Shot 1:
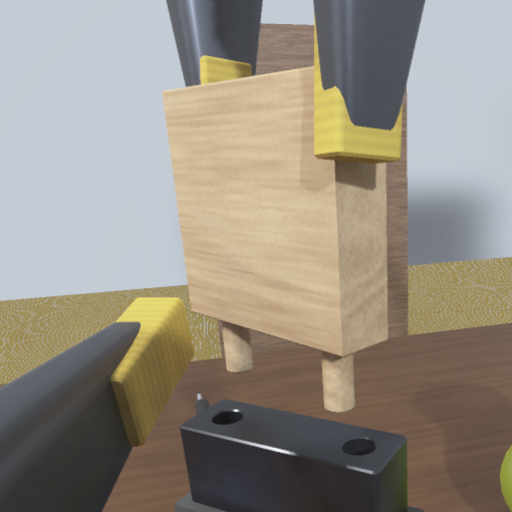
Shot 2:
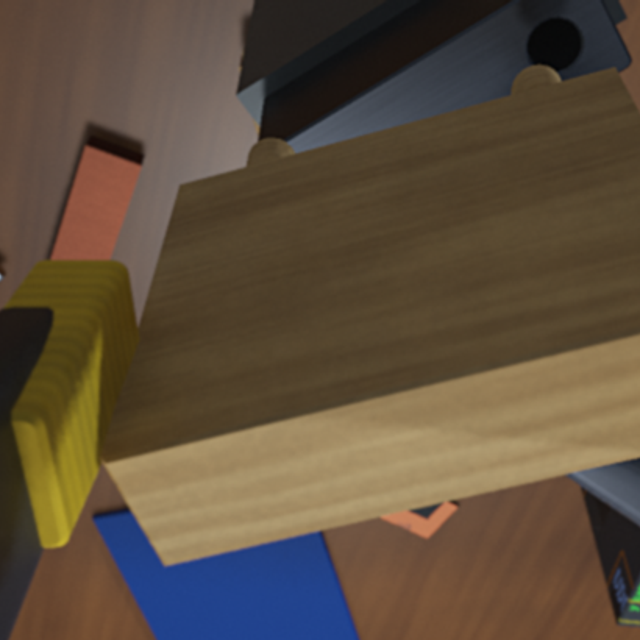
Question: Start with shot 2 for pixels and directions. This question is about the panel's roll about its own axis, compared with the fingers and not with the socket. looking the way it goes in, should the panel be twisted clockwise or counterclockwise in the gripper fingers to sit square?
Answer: clockwise

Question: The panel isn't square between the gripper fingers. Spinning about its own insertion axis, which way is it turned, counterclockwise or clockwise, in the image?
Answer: counterclockwise

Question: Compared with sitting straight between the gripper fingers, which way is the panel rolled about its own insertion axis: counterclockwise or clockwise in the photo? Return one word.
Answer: counterclockwise

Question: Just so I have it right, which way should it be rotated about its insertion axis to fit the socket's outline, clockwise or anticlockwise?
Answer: Anticlockwise

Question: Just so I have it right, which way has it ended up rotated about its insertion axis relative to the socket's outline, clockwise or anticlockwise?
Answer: Clockwise

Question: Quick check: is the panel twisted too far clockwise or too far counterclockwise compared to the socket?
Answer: clockwise

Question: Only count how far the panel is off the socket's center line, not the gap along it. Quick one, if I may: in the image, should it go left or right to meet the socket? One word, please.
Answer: right

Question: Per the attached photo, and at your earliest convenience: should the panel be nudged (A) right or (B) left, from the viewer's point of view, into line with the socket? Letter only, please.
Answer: A

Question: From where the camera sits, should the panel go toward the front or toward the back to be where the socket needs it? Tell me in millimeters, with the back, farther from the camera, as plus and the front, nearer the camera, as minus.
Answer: +3.0 mm
